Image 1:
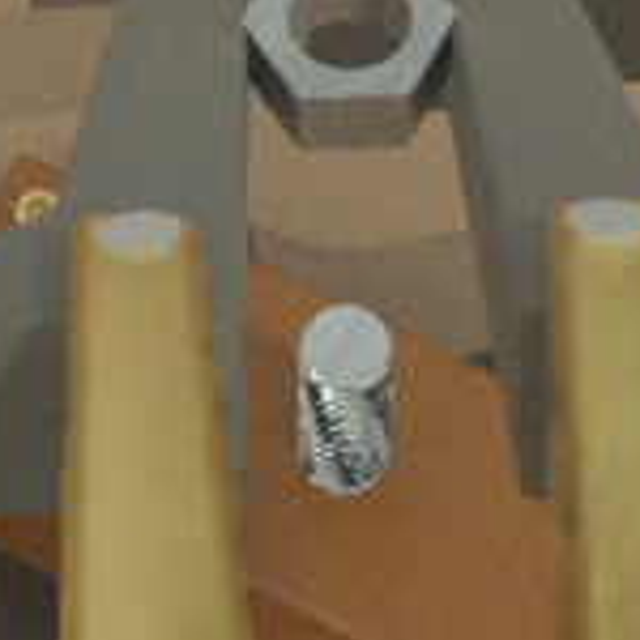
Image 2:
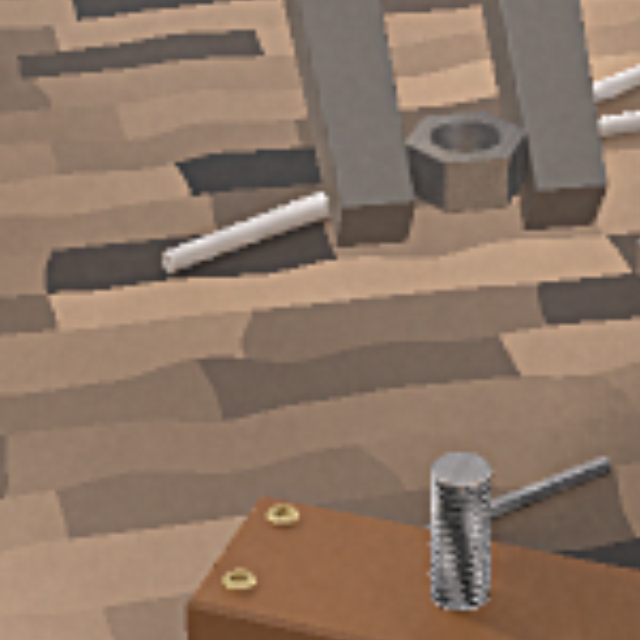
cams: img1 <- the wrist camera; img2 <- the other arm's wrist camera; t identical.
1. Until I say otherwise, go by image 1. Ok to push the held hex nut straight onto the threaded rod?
Yes. It's lined up and straight, so push it straight on.
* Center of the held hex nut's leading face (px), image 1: (348, 71)
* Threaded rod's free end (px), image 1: (346, 345)
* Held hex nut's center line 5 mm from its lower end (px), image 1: (349, 31)
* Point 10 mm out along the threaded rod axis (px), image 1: (346, 285)
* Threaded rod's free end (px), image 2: (461, 467)
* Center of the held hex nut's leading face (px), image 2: (465, 187)
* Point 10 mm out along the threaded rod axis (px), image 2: (462, 401)
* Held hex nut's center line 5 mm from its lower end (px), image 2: (465, 150)
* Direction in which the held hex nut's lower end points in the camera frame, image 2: [0.03, 0.88, 0.48]
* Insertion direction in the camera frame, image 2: [0.03, 0.88, 0.48]
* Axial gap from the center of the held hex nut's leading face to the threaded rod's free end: 40 mm
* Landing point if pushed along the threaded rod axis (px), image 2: (462, 468)
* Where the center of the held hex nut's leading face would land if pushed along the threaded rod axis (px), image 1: (345, 343)
